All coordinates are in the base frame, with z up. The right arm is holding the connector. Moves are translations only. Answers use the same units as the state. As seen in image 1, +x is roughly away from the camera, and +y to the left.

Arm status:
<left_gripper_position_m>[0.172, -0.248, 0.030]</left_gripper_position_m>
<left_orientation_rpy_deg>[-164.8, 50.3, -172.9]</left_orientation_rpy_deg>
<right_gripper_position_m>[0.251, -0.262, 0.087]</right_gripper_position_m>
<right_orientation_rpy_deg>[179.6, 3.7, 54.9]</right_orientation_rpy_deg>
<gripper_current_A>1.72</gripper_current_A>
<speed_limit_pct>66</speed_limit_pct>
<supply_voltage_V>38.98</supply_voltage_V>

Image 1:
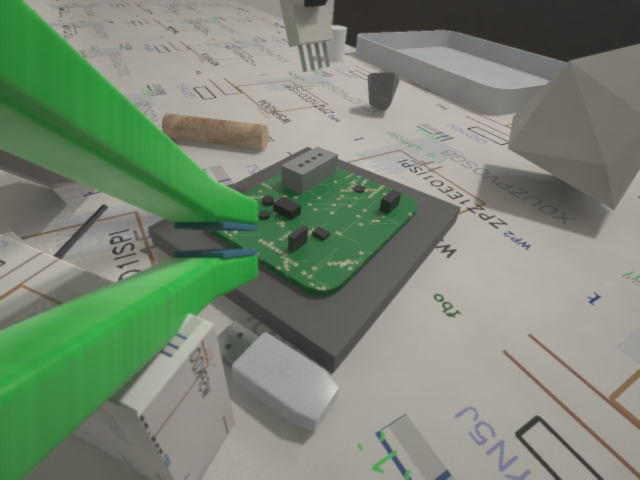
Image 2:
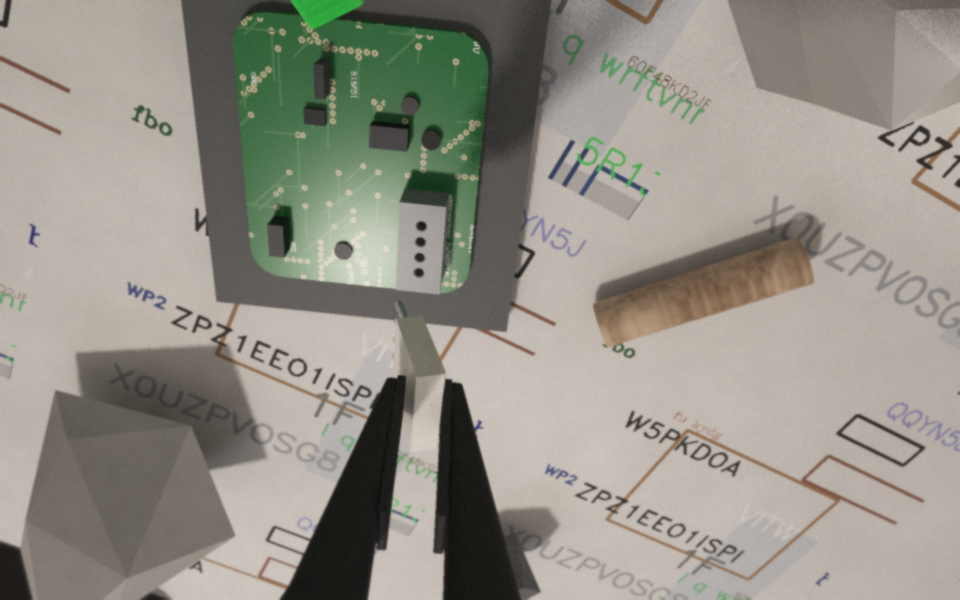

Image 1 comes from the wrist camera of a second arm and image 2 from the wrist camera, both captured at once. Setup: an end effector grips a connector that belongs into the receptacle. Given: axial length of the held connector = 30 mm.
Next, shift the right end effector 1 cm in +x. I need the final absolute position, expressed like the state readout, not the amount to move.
[0.261, -0.262, 0.087]
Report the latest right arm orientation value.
[179.6, 3.7, 54.9]
